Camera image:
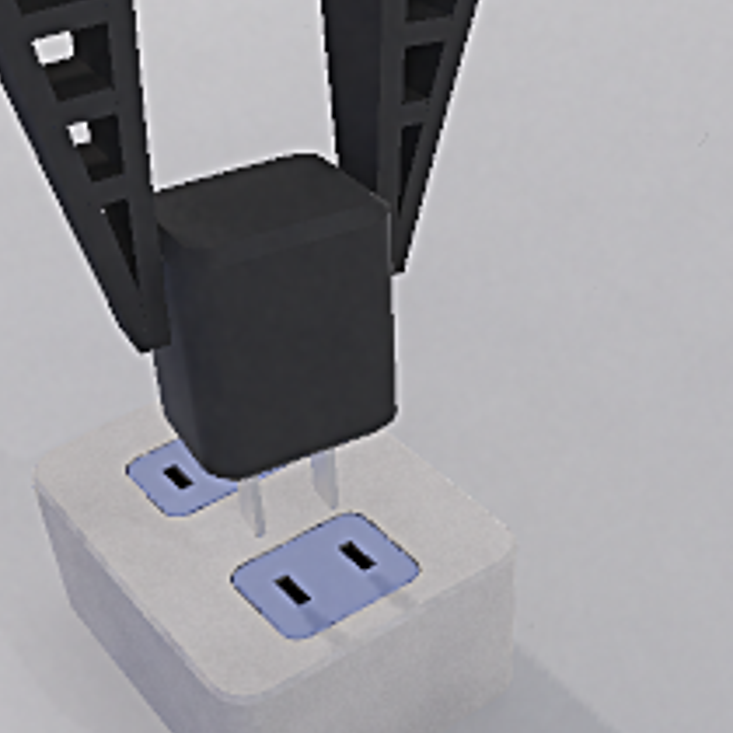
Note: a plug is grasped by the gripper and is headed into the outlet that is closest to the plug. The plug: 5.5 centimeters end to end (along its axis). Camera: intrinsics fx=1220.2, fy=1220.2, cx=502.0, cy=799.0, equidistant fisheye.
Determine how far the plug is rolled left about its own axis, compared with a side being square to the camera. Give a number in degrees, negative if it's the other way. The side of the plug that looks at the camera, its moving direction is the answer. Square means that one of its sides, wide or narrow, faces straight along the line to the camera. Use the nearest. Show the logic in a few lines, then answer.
Across its bottom, its midline runs from (250, 528) to (330, 498)
Square to the camera, that would run from (246, 519) to (335, 507)
So it's rolled about 20° right
Answer: -20
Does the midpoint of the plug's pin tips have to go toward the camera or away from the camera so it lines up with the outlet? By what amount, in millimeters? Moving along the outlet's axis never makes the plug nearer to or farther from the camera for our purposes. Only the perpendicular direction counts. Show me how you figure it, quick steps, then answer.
Bottom at (290, 513), outlet at (324, 572)
Gap along the axis ≈ 10.6 mm
Pushed straight in, it lands at (296, 561)
Its miss has a component of 14.7 px away from the camera
Scale that way ≈ 4.13 px/mm
Offset = 14.7 / 4.13 = 3.6 mm
Answer: Toward, 3.6 mm
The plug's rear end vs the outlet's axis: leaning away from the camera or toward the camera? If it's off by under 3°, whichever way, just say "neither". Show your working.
If it were straight, the plug would be seen about 50° from end-on
It's seen about 51° from end-on
Its rear end leans 51 - 50 = 1° away from the camera, so its bottom points toward the camera
Answer: neither
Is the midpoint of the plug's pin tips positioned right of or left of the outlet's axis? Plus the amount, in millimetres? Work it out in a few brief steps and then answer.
Bottom at (290, 513), outlet at (324, 572)
Gap along the axis ≈ 10.6 mm
Pushed straight in, it lands at (296, 561)
Its miss has a component of 26.5 px left
Scale that way ≈ 6.11 px/mm
Offset = 26.5 / 6.11 = 4.3 mm
Answer: Left, 4.3 mm
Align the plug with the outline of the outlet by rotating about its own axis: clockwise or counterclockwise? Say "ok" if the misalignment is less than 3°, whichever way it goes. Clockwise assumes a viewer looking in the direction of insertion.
Counterclockwise
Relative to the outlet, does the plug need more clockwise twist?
No.
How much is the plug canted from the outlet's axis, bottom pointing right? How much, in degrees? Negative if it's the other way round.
0
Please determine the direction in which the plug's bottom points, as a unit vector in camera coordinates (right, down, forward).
[-0.02, 0.60, 0.80]
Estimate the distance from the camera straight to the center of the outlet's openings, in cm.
20.0 cm
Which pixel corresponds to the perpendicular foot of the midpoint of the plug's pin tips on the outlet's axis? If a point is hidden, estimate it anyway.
(319, 524)
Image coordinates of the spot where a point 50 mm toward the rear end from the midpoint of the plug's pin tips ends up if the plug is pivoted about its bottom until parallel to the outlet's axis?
(258, 233)
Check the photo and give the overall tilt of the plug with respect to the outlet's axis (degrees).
1°
